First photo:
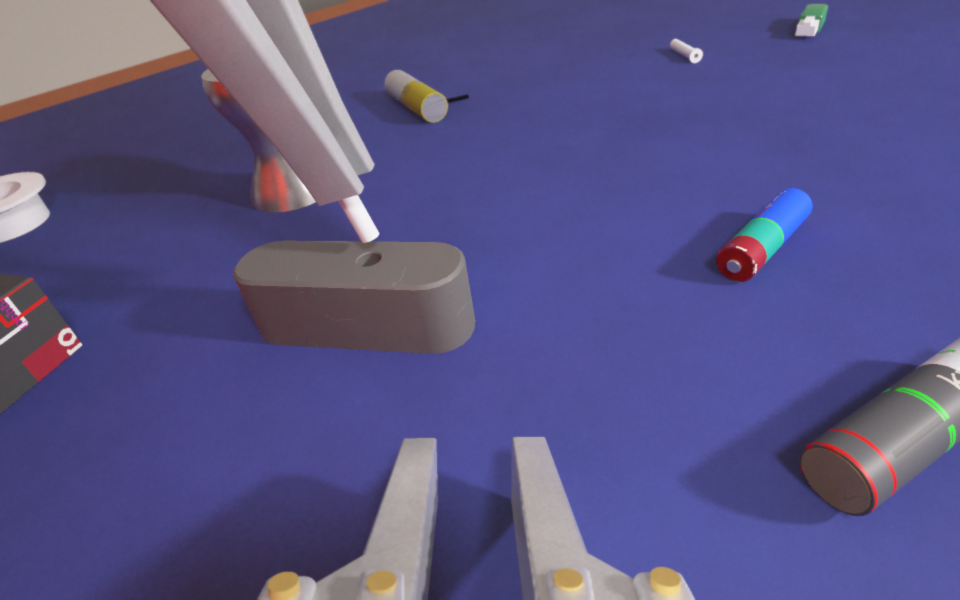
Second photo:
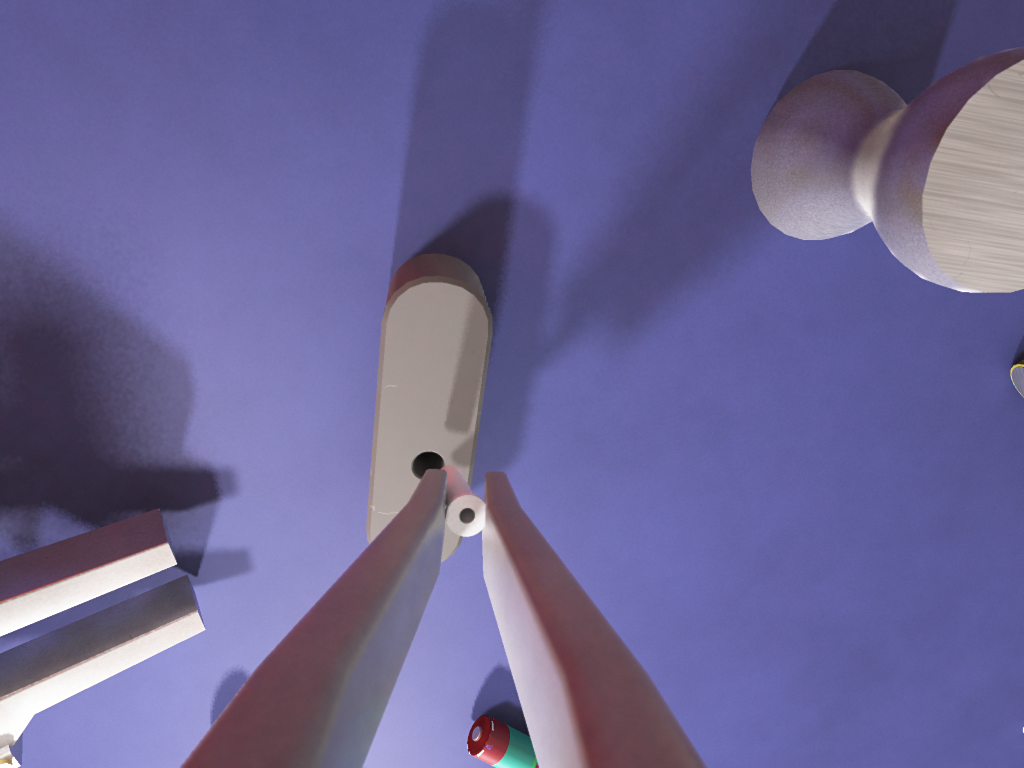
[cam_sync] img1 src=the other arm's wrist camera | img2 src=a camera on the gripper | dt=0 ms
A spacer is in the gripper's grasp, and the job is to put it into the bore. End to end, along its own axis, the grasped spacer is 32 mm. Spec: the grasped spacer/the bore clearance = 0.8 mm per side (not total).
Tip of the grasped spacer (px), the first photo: (370, 237)
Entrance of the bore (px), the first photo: (368, 258)
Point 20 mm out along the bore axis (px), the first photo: (353, 207)
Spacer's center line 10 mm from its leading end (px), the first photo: (356, 212)
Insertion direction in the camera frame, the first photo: [0.12, 0.78, 0.62]
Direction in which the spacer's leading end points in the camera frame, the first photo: [0.39, 0.78, 0.49]
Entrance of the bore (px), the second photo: (428, 466)
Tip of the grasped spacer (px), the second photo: (449, 477)
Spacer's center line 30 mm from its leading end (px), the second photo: (465, 512)
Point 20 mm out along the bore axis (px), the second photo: (429, 508)
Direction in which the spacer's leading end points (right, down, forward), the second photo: [-0.20, -0.10, 0.97]
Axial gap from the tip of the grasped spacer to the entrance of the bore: 5.3 mm
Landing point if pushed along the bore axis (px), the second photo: (448, 467)
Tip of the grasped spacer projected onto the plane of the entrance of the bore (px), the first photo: (373, 250)
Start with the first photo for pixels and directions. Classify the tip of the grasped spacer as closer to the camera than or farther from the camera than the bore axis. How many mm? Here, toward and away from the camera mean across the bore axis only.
Farther, 4.6 mm
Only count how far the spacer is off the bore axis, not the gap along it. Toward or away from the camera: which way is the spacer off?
Away from the camera
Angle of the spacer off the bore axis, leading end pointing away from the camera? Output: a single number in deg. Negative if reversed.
-11
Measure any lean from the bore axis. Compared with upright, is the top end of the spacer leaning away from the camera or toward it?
away
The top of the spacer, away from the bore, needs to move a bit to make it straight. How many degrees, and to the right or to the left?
13° to the right
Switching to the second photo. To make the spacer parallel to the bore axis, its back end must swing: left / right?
Left
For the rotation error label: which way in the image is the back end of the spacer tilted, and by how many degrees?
Right, 5°
